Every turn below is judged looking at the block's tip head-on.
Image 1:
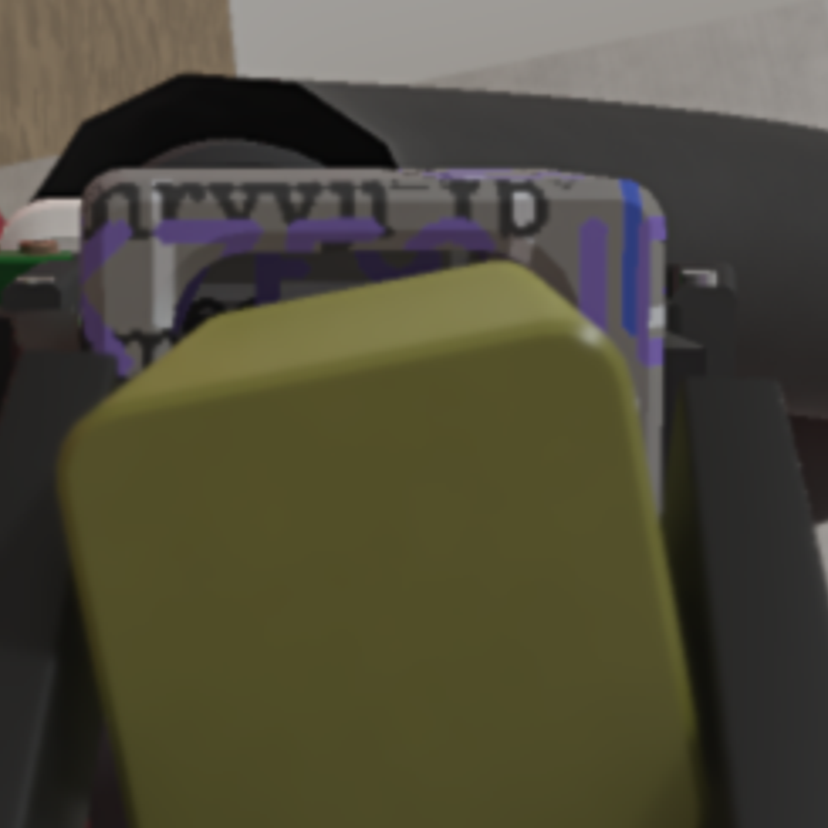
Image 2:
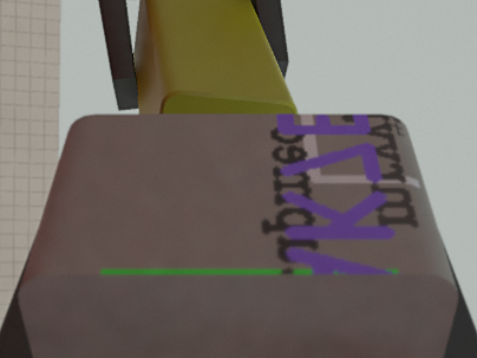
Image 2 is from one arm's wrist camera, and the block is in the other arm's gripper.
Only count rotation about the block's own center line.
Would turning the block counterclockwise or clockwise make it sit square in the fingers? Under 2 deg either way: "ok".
Counterclockwise
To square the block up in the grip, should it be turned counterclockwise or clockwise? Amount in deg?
Counterclockwise, 13 deg
